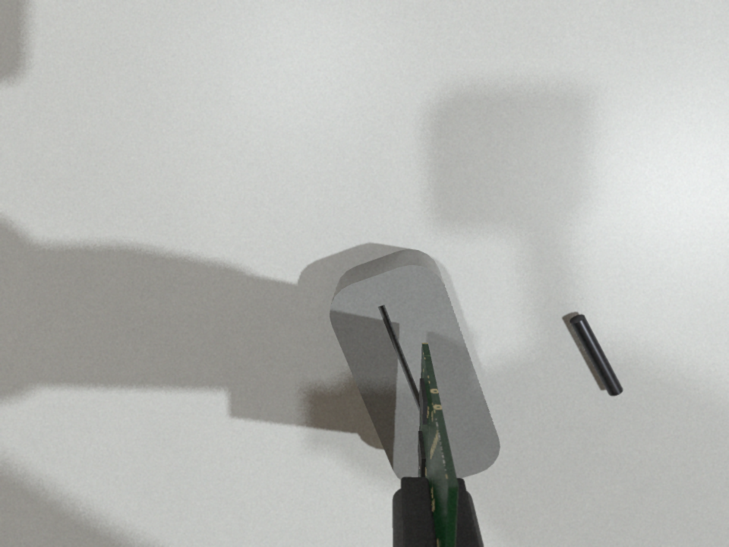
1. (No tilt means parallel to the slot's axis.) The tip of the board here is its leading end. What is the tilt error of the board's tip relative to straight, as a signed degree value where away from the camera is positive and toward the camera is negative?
+2°

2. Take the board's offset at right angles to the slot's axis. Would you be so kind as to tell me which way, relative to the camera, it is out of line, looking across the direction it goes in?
Away from the camera

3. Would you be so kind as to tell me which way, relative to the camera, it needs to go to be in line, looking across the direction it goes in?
Toward the camera

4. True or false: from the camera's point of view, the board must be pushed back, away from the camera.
False

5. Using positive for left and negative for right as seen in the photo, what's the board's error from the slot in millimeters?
-2.1 mm

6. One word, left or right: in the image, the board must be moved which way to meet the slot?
left

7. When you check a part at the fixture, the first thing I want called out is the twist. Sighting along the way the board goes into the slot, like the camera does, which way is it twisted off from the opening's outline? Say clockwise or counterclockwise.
clockwise

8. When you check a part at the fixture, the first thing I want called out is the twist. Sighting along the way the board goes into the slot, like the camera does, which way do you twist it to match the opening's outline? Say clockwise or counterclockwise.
counterclockwise
